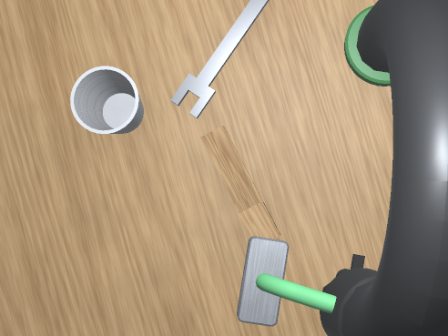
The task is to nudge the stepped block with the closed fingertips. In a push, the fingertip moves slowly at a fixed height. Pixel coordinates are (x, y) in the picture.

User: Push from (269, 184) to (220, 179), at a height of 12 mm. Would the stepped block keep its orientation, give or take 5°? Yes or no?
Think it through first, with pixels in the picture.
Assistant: In the picture, it goes mostly left.
The center of mass is at (247, 200).
The push's line passes above the center of mass.
Pushing left, above the center of mass, turns it counterclockwise.
Answer: No
